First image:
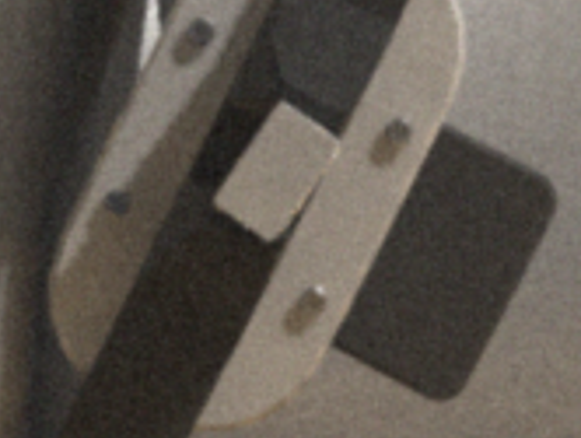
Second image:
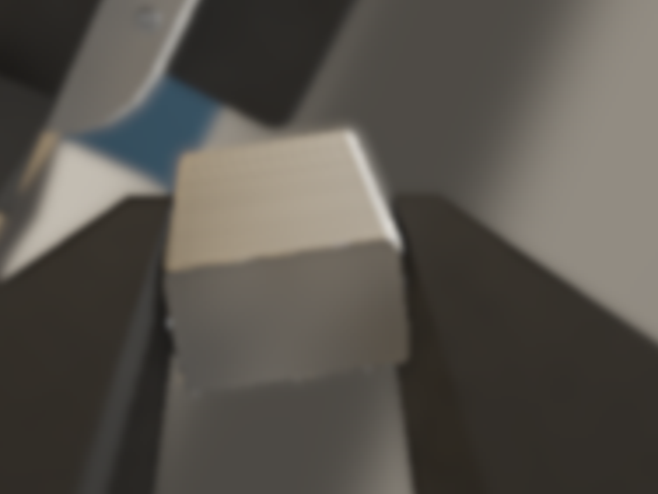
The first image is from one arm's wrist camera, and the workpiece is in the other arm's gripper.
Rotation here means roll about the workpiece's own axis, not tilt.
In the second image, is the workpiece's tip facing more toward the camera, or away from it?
Away

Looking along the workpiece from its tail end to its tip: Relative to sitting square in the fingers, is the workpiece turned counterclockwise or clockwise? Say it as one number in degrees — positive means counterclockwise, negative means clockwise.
8

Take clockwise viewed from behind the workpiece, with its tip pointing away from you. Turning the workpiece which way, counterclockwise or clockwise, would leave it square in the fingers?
Clockwise

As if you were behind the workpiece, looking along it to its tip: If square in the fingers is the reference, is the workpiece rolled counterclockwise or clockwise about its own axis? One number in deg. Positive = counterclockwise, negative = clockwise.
8
